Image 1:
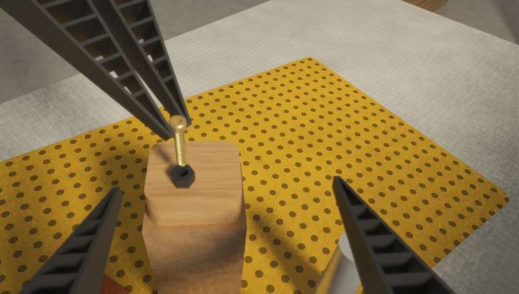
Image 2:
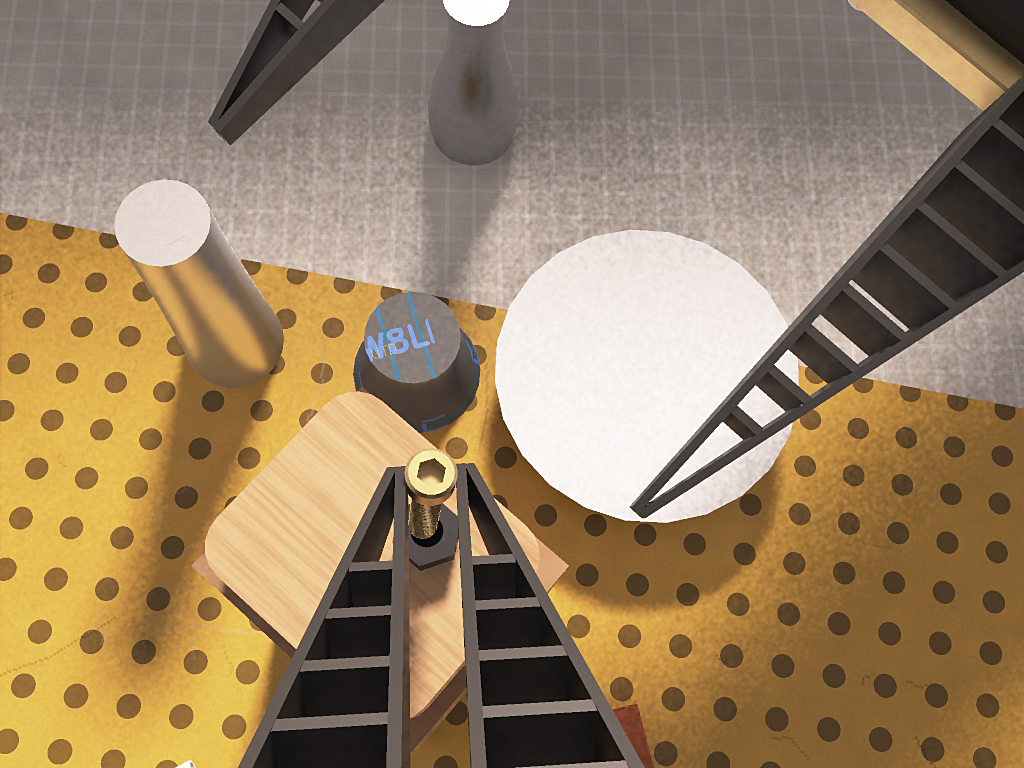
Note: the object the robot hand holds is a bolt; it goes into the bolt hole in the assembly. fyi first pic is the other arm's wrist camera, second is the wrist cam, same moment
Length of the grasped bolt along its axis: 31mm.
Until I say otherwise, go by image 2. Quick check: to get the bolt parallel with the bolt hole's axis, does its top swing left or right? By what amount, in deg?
Left, 4 degrees

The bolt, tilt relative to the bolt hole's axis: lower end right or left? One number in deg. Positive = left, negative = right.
+4

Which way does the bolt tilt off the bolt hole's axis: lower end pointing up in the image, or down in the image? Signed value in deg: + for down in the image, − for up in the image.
+5

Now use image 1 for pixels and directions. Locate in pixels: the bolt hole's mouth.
(182, 172)

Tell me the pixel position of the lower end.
(182, 162)

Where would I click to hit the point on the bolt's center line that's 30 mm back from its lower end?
(177, 122)

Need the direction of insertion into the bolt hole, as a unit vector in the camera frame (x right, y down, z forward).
[-0.07, 0.70, 0.71]

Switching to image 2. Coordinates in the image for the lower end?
(422, 525)

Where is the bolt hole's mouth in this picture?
(426, 530)

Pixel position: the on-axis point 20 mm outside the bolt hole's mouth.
(423, 511)

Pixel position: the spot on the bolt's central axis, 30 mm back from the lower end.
(431, 474)

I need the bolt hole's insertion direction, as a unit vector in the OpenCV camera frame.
[-0.05, 0.28, 0.96]

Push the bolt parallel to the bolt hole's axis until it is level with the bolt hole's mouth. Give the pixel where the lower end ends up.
(423, 532)

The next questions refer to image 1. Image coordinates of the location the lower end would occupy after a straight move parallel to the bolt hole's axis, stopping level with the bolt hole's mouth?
(182, 171)
